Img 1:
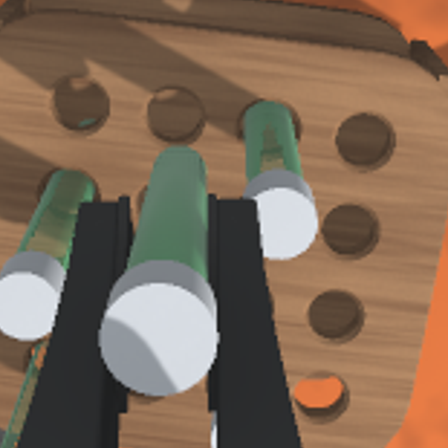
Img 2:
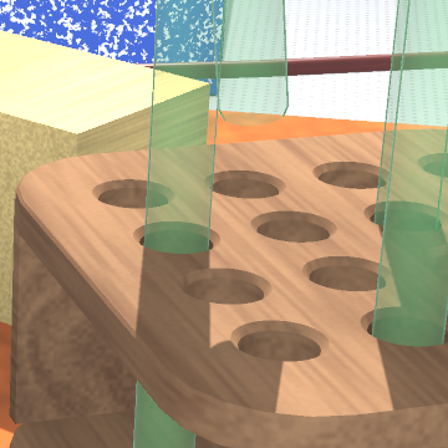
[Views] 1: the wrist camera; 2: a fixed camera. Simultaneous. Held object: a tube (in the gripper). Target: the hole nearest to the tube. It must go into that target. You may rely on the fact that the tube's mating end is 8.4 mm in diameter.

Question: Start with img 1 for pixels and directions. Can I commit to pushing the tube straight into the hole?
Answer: No. Tilt the tube's tail end 7 deg down in the image, pivoting on its tip. Move the tube 0.19 cm left and 0.34 cm up in the image. Then push it straight in.
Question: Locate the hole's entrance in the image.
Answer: [172, 117]
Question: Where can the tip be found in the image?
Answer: [179, 171]
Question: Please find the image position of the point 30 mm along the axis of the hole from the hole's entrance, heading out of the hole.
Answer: [164, 166]
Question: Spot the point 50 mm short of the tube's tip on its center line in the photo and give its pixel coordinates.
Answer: [171, 240]
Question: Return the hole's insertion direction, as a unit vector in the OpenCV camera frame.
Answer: [0.03, -0.27, 0.96]
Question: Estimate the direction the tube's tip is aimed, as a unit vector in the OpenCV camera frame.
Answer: [0.01, -0.15, 0.99]
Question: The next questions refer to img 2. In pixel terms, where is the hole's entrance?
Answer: [225, 285]
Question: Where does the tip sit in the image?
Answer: [253, 114]
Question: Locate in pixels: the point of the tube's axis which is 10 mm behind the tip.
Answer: [249, 34]
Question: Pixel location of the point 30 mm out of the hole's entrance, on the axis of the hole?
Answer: [242, 48]
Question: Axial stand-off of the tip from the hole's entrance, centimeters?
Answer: 2.10 cm
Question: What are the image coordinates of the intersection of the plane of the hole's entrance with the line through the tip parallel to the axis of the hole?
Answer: [241, 276]
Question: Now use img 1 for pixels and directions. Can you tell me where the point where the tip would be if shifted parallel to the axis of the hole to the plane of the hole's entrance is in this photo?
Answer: [184, 136]
